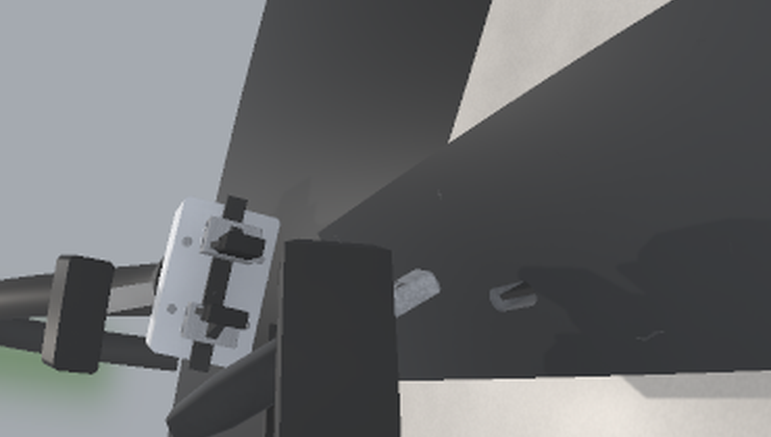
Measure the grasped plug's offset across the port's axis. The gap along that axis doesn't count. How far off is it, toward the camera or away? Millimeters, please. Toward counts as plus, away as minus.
-1.6 mm

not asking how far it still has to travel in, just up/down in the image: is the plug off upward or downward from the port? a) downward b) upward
b

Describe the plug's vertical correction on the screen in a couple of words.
Move it down

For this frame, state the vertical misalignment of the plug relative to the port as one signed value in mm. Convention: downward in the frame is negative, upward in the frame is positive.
+5.8 mm

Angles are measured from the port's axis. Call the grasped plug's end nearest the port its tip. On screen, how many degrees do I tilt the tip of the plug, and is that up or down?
4°, down

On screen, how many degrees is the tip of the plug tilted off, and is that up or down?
4°, up

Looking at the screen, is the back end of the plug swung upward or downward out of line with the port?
downward

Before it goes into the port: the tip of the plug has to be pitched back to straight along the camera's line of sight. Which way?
Away from the lens
